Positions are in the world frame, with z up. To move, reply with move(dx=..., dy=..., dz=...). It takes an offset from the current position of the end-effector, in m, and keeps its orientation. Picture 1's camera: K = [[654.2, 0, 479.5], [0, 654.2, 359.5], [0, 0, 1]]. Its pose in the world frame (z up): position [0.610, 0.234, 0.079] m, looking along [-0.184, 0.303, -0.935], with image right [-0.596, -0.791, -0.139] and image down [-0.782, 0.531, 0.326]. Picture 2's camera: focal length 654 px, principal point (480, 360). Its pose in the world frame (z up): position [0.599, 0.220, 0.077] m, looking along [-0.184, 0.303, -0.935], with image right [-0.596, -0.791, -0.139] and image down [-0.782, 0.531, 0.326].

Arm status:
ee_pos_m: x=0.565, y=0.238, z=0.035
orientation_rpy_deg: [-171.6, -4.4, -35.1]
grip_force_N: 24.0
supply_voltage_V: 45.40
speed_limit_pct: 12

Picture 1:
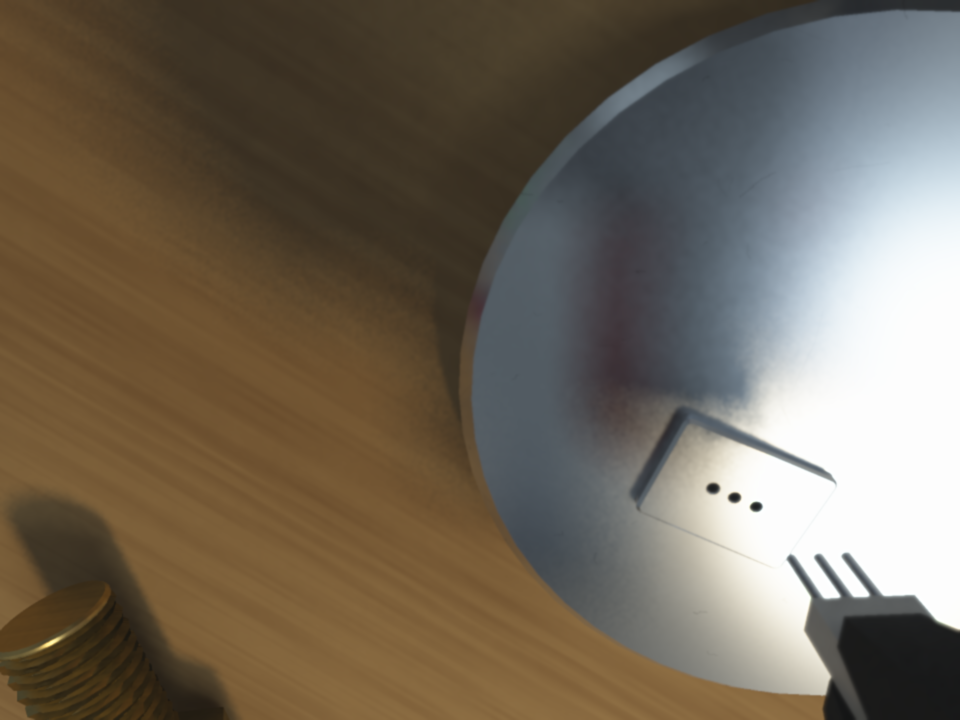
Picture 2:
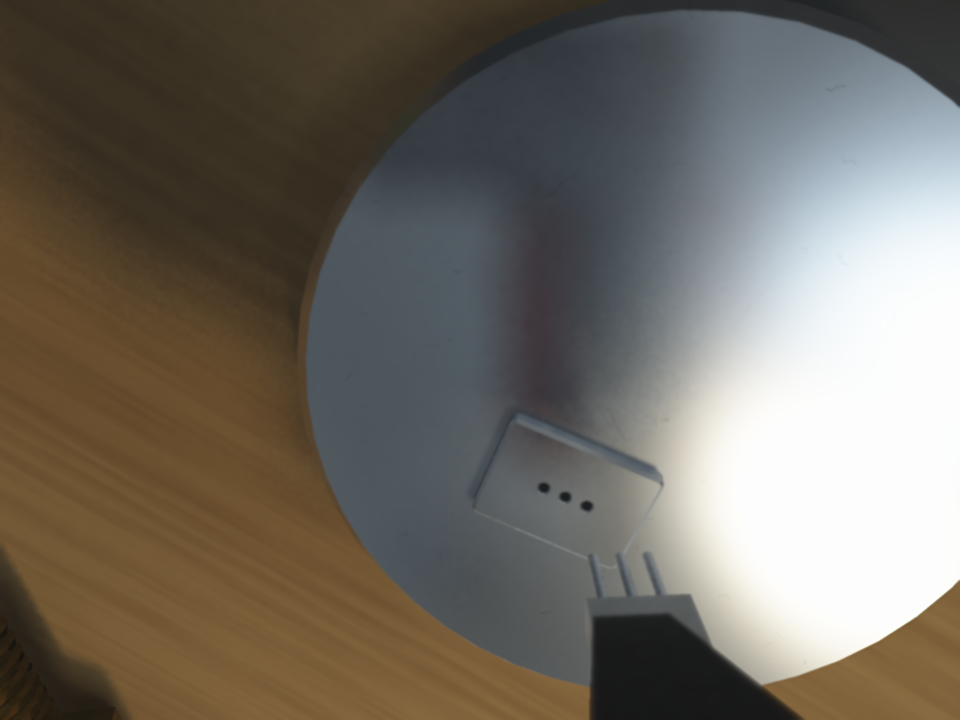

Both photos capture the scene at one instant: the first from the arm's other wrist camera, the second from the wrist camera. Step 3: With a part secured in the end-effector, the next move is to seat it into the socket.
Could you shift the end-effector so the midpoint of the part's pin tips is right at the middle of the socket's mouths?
move(dx=0.003, dy=0.004, dz=-0.010)

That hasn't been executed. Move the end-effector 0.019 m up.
move(dx=0.000, dy=0.000, dz=0.019)
